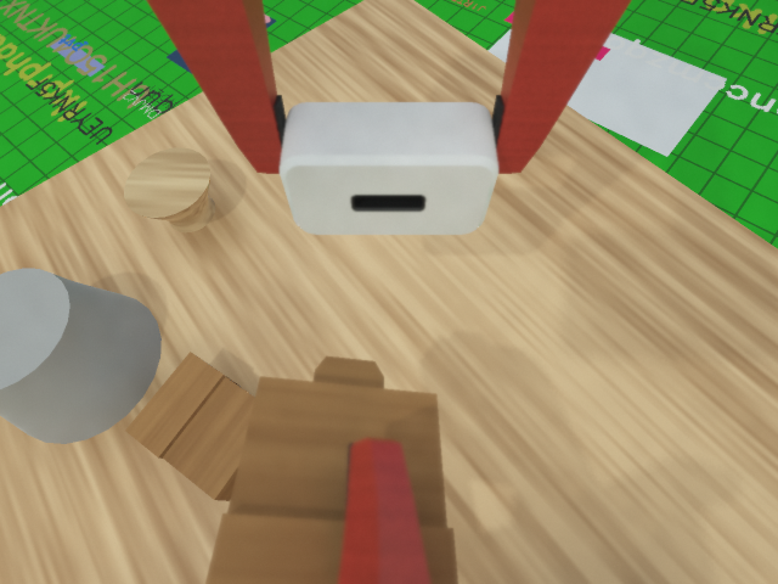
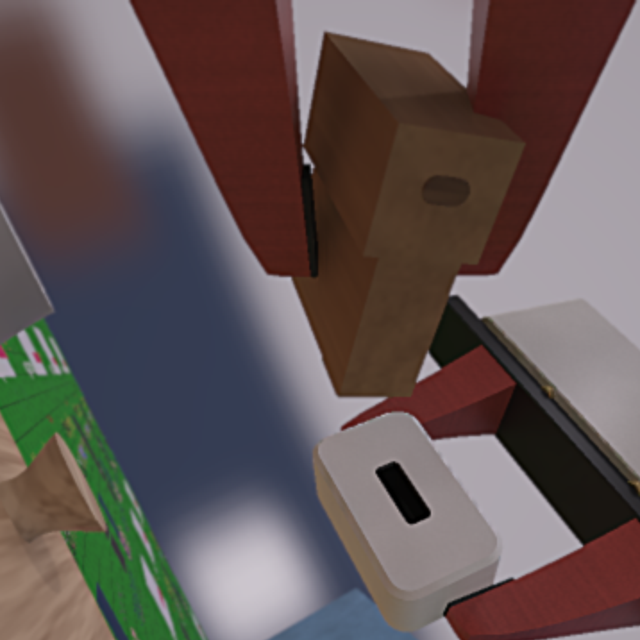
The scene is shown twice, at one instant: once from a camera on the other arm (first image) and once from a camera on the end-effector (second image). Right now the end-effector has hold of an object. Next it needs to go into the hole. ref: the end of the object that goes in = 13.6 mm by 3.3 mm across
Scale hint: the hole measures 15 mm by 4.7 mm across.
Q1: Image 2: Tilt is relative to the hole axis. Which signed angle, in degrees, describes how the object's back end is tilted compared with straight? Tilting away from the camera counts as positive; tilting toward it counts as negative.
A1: +8°
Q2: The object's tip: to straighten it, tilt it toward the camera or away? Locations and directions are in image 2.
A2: Away, by 8°.
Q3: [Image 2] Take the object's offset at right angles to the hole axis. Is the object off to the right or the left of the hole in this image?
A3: The left
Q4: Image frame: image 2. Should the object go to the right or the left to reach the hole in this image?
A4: The right
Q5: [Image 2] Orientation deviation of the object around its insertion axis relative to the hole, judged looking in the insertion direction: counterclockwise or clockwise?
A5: clockwise
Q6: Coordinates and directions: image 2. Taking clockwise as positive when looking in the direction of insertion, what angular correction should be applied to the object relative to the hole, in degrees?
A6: -10°
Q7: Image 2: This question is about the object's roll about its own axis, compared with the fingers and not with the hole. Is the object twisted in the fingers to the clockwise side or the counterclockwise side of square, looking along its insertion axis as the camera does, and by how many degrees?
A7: the counterclockwise side, 19 degrees
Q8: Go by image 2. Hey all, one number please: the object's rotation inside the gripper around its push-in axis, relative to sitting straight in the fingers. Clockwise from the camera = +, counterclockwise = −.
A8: -19°
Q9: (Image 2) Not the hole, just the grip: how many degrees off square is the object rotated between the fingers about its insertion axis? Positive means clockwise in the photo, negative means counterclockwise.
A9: -19°
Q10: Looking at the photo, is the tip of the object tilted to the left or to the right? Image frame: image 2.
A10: To the left.
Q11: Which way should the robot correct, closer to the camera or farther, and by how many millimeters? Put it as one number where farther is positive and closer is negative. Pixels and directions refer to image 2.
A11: -3 mm
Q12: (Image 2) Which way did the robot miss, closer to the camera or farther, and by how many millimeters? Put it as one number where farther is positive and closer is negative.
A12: +3 mm
